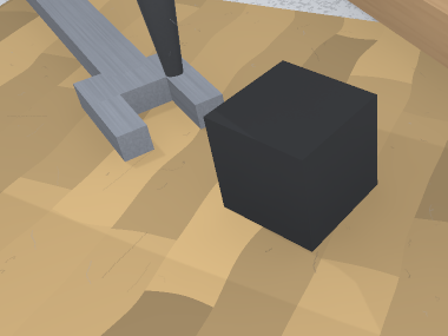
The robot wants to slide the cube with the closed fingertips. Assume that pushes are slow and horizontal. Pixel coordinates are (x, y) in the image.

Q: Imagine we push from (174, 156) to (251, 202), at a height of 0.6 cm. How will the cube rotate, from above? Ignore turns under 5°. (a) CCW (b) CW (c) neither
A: a
